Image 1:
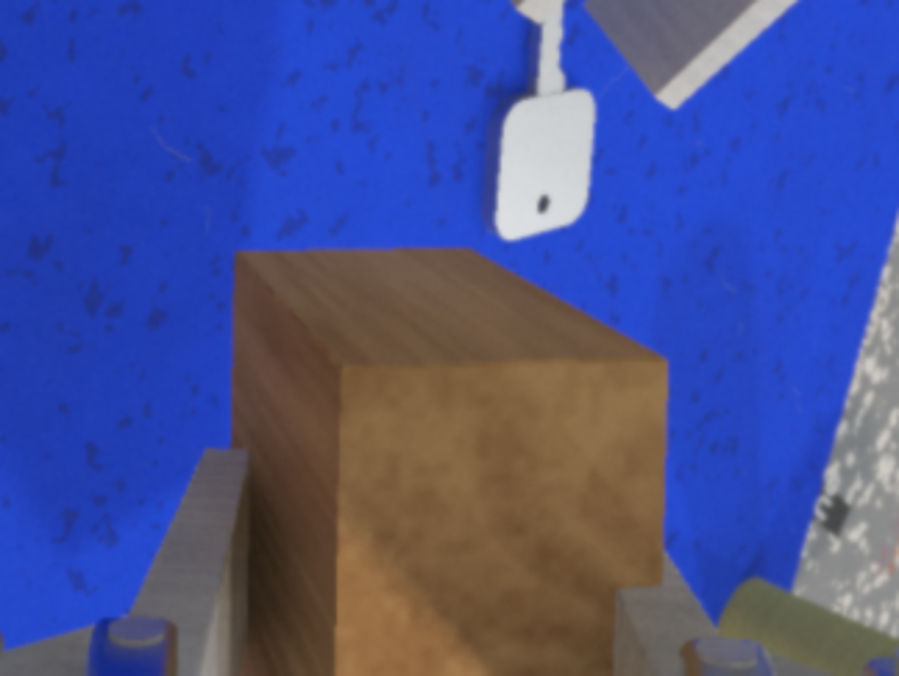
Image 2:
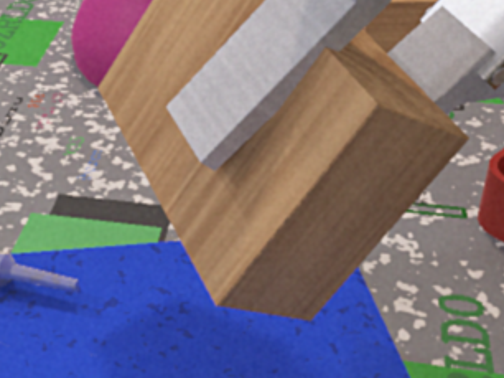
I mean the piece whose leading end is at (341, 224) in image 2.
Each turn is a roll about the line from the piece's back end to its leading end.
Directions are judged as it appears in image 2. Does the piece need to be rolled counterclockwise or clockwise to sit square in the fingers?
clockwise
